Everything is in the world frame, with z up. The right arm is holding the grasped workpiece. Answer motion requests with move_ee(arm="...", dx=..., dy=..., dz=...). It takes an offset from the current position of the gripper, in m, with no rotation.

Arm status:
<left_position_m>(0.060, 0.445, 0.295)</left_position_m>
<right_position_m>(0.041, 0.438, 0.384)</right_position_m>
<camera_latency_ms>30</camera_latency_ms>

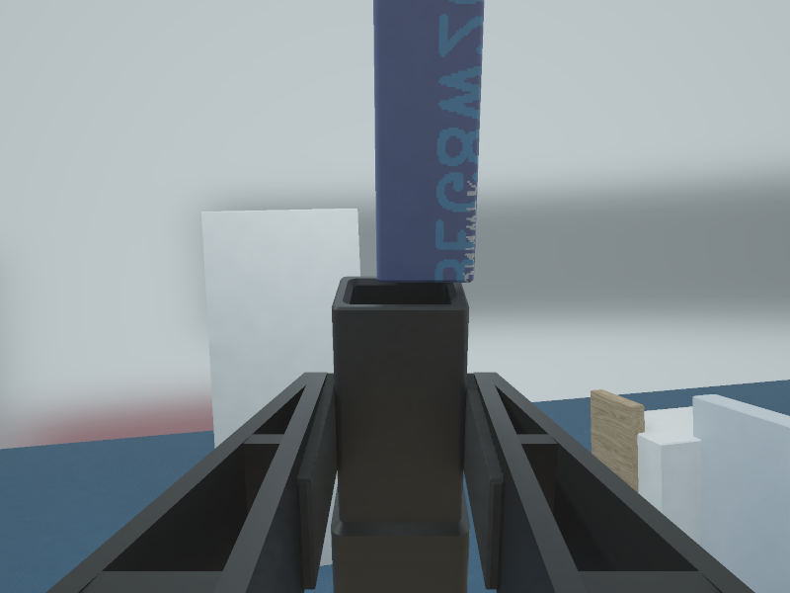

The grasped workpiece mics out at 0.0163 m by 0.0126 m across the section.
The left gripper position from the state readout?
(0.060, 0.445, 0.295)
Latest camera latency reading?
30 ms
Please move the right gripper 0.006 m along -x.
move_ee(arm="right", dx=-0.006, dy=0.000, dz=0.000)
